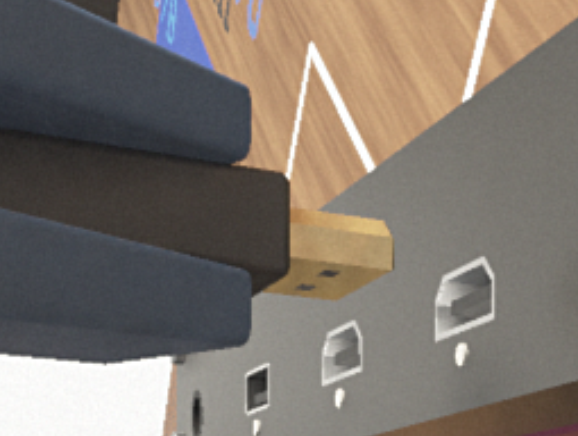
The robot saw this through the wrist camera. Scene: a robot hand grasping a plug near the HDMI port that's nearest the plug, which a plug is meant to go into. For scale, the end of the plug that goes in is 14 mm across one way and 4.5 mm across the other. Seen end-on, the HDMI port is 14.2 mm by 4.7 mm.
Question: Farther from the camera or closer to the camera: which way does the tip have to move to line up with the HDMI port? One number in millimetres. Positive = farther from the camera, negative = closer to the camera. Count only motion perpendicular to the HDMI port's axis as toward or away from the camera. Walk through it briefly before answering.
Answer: Tip at (366, 260), HDMI port at (463, 298)
Gap along the axis ≈ 10.9 mm
Pushed straight in, it lands at (486, 273)
Its miss has a component of 21.0 px closer to the camera
Scale that way ≈ 3.94 px/mm
Offset = 21.0 / 3.94 = 5.3 mm
Answer: 5.3
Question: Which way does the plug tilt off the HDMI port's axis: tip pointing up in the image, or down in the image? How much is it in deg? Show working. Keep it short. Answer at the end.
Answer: Tip at (366, 260)
20 mm back along its center line: (120, 227)
If it were straight, that would be at (118, 233)
The difference has a component of 6.2 px up in the image
At about 13.01 px/mm, that's 6.2 / 13.01 = 0.5 mm
Its tail end leans asin(0.5 / 20) = 1° that way, so its tip points down in the image
Answer: 1° down
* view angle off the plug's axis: 71°
